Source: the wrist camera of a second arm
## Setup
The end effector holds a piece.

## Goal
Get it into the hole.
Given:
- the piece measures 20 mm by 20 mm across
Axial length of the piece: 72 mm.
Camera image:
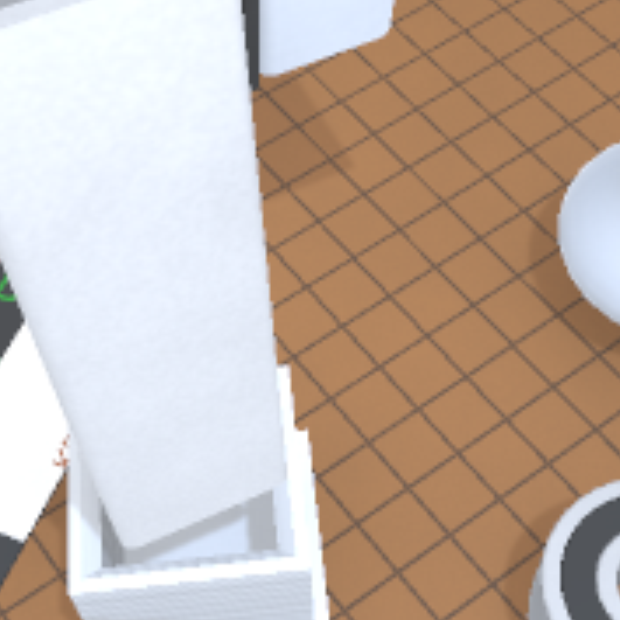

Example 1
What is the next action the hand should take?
Twist the piece 20 deg clockwise, as seen from its tail end. Then guide it straight in.
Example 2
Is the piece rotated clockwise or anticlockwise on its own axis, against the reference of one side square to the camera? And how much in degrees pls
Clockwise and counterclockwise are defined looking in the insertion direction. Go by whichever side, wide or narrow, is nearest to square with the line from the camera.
10 deg anticlockwise
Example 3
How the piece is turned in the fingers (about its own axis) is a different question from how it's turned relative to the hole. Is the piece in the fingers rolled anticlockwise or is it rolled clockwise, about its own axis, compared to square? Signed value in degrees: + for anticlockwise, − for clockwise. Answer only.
0
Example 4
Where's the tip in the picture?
(175, 444)
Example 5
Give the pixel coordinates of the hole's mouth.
(183, 472)
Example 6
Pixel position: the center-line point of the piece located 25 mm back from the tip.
(142, 321)
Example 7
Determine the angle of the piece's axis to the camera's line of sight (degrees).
29
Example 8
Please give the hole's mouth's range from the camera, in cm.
14.7 cm
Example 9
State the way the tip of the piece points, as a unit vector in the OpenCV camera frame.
[0.00, 0.48, 0.88]
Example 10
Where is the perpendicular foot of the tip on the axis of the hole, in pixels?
(176, 444)
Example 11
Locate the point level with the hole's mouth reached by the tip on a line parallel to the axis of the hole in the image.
(182, 472)
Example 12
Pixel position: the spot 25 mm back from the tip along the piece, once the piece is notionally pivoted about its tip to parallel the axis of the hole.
(142, 321)
